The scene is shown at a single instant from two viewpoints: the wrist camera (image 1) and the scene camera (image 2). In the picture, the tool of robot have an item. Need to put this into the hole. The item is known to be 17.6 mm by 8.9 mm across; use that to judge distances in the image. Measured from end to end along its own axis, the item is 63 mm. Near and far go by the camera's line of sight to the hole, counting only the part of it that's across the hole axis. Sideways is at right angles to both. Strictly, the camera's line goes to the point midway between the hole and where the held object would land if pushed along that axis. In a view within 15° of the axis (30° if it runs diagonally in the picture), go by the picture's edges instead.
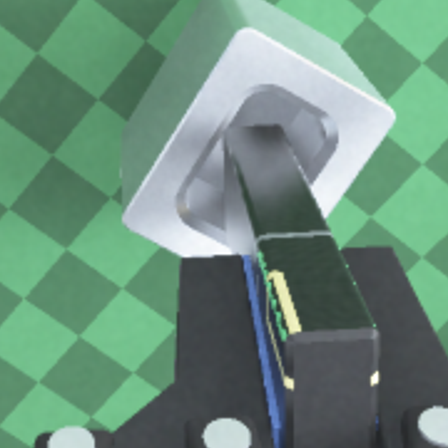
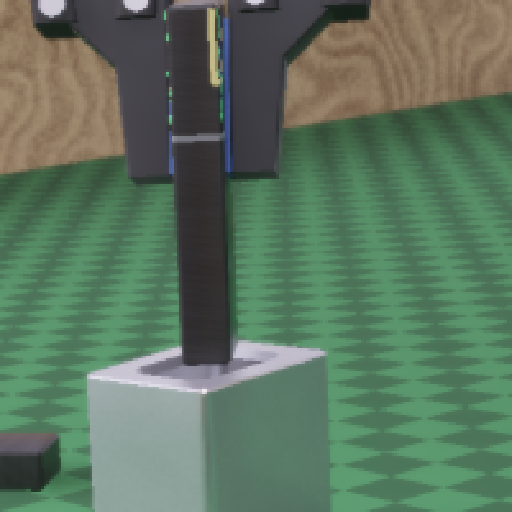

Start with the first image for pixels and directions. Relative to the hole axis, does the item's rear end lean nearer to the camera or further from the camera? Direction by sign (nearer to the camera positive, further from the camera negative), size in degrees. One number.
0
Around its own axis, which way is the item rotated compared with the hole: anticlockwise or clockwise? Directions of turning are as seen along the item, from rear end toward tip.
anticlockwise
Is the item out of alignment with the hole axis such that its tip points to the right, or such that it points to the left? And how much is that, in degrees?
0 degrees
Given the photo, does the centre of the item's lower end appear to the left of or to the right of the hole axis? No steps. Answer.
left
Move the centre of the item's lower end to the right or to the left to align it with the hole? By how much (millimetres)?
0.8 mm right
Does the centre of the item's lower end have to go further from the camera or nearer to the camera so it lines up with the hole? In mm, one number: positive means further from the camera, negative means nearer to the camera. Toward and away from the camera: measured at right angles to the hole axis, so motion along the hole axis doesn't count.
-0.6
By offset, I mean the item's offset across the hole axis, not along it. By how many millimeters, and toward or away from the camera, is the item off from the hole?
0.6 mm away from the camera.
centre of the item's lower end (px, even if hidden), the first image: (252, 179)
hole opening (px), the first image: (255, 171)
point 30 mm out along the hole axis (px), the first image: (285, 254)
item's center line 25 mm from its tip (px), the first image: (276, 248)
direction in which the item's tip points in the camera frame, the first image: [0.00, -0.40, 0.92]
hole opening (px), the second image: (207, 362)
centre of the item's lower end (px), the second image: (210, 355)
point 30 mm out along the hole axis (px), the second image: (199, 197)
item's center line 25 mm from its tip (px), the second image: (204, 218)
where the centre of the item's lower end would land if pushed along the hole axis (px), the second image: (210, 361)
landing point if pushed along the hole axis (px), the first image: (252, 176)
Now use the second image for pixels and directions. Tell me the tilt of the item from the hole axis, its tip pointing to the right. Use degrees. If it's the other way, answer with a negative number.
0
